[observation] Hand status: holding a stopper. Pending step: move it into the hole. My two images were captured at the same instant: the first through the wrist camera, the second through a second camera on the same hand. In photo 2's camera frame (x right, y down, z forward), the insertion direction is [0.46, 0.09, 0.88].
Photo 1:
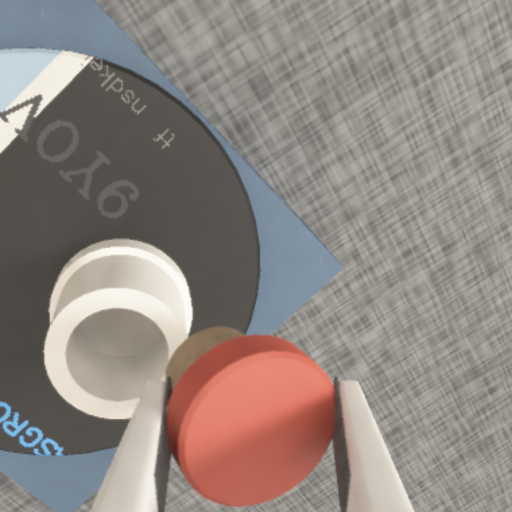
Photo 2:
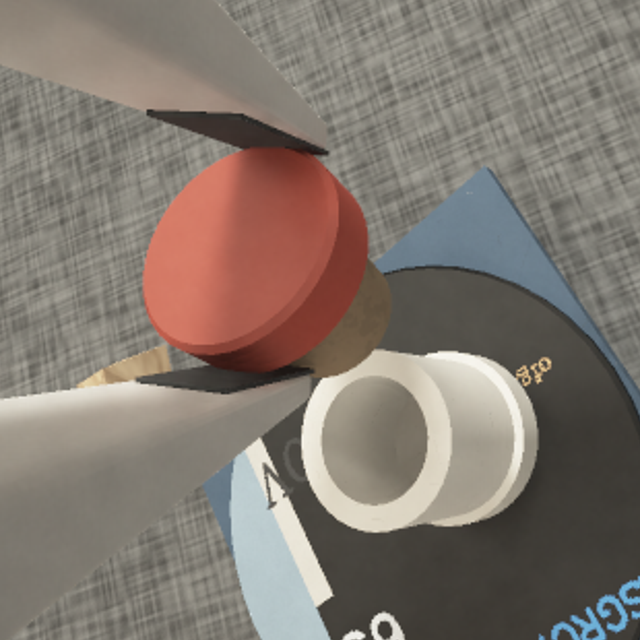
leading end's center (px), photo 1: (212, 373)
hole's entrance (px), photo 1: (117, 355)
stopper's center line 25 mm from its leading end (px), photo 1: (259, 428)
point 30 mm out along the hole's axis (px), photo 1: (112, 417)
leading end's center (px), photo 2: (334, 316)
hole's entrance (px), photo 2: (372, 440)
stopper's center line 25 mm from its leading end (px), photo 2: (241, 248)
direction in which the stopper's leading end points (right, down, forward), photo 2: [0.37, 0.36, 0.86]
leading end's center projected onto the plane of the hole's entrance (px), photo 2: (383, 326)
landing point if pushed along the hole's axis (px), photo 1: (207, 345)
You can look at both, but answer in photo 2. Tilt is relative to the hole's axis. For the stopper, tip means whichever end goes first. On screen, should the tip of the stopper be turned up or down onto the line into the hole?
up
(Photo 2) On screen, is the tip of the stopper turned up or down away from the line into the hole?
down
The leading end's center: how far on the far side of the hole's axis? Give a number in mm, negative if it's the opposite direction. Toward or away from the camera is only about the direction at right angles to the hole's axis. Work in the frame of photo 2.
0
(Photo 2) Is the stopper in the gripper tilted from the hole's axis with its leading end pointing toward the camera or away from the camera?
away
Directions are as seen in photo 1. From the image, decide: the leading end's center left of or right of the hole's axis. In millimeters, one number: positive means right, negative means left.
21
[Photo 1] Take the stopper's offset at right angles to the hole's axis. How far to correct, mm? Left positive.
21 mm
